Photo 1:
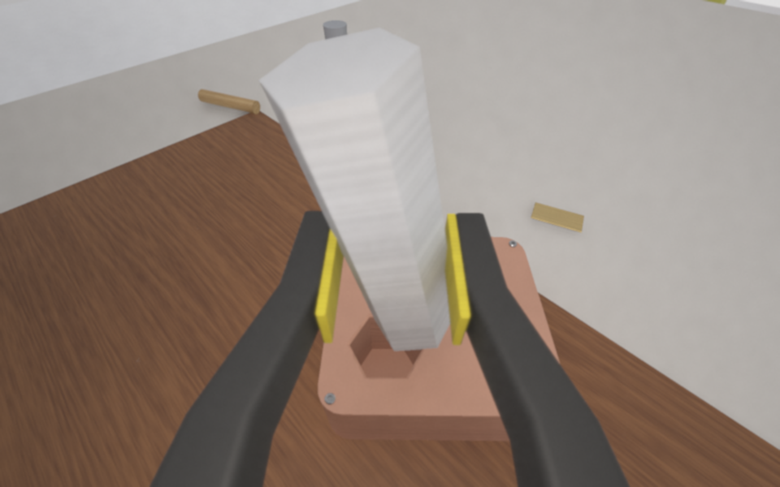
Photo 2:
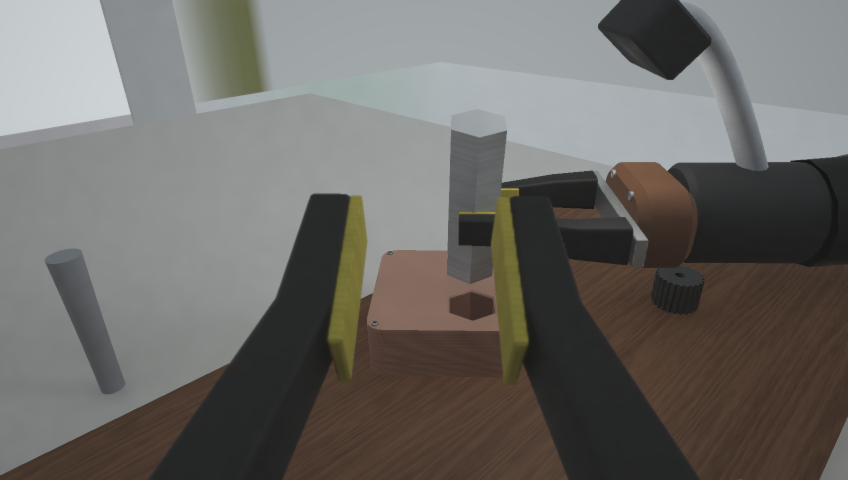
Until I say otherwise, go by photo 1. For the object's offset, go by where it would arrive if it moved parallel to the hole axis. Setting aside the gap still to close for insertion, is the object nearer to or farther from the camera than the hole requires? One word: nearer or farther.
farther
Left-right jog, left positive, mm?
10.7 mm
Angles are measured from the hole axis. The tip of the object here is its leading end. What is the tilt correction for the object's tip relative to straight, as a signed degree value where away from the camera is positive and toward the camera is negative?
-2°
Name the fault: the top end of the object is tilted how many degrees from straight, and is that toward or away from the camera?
2 degrees toward the camera
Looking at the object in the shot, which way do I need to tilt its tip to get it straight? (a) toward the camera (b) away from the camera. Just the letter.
a
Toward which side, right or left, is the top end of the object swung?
left
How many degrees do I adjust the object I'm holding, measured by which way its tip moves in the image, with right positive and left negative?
-12°
